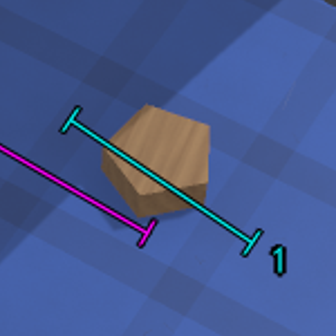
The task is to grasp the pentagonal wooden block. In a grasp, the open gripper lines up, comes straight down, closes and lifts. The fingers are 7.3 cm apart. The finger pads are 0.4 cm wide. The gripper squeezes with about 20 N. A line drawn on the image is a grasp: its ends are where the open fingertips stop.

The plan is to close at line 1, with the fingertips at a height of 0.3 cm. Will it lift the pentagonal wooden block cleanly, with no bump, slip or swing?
Yes
